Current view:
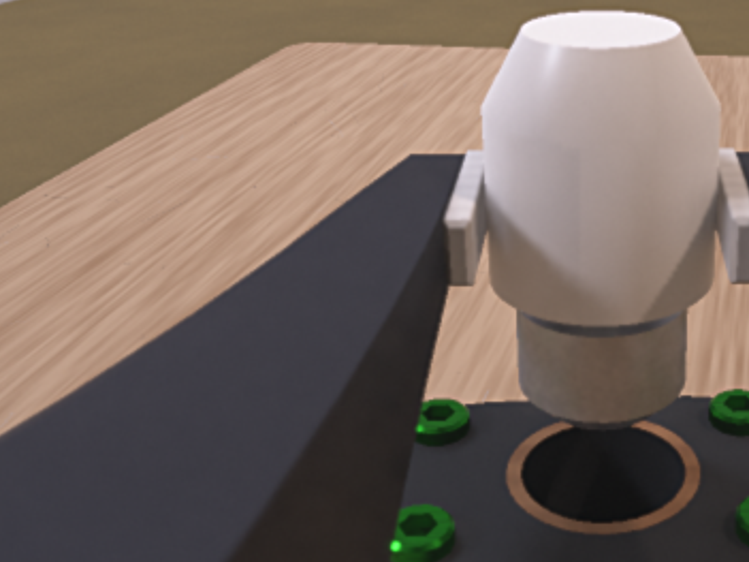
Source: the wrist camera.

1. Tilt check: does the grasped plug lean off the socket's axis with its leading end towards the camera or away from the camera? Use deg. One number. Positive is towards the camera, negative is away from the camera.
0
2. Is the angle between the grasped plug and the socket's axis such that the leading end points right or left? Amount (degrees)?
0°
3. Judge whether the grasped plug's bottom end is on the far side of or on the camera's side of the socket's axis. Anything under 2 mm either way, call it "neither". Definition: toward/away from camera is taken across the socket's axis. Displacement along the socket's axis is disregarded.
neither
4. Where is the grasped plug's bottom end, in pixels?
(602, 396)
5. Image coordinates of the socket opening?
(603, 469)
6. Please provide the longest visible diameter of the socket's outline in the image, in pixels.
165
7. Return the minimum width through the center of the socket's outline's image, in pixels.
100
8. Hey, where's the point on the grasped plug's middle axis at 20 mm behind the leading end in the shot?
(601, 214)
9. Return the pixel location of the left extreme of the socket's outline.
(521, 470)
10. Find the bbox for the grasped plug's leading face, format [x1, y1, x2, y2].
[544, 366, 660, 429]
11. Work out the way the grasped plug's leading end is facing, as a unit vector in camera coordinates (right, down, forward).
[0.00, 0.93, 0.36]
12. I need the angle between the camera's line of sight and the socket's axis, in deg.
54
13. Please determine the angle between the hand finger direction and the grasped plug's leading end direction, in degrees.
90
